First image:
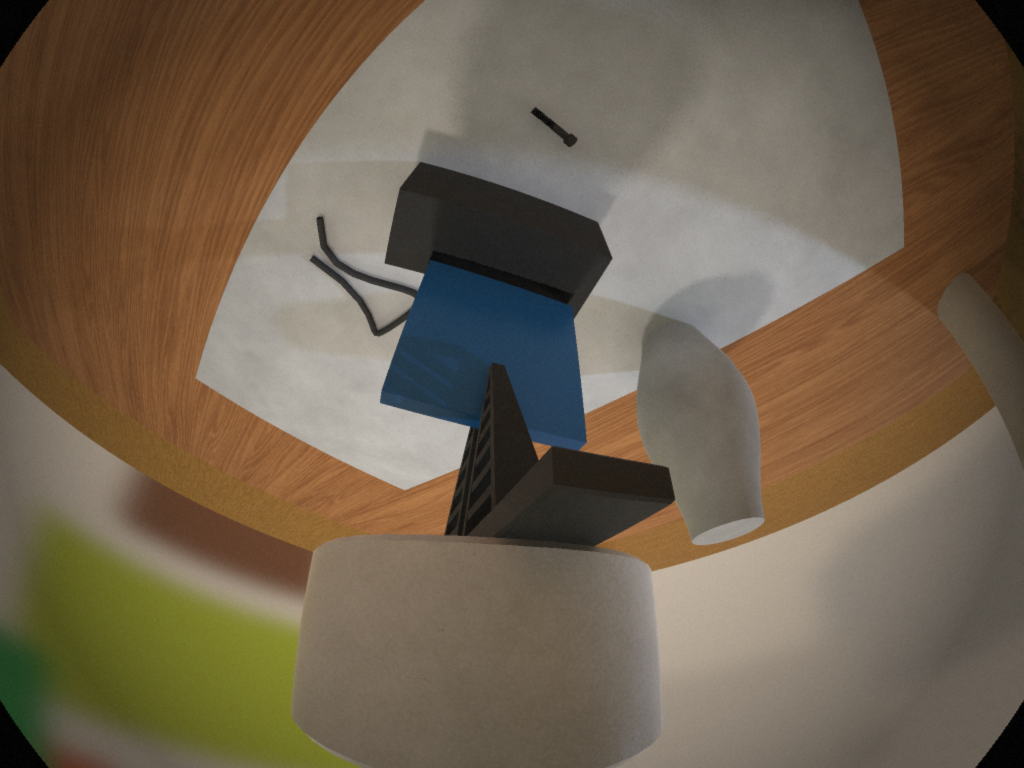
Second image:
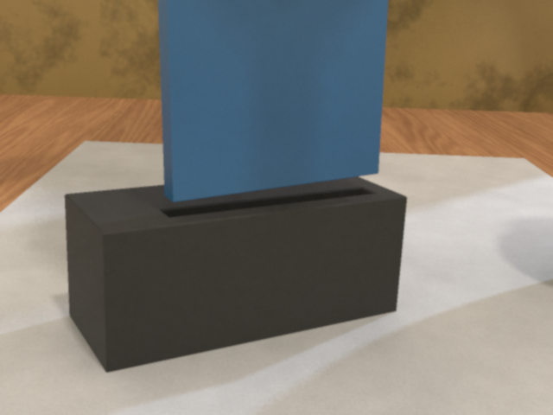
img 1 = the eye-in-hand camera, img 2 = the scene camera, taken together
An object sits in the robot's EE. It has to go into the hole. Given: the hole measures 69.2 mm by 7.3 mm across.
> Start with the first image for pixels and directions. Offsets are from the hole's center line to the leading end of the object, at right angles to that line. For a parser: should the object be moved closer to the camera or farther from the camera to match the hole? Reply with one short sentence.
It should be moved closer to the camera.
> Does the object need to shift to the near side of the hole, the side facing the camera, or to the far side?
near
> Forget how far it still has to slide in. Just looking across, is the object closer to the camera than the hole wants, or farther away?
farther away
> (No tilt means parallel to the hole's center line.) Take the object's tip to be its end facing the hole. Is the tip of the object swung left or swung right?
It's swung right.
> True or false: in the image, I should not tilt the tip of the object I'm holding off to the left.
False
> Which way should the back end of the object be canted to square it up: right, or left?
It should be canted right.
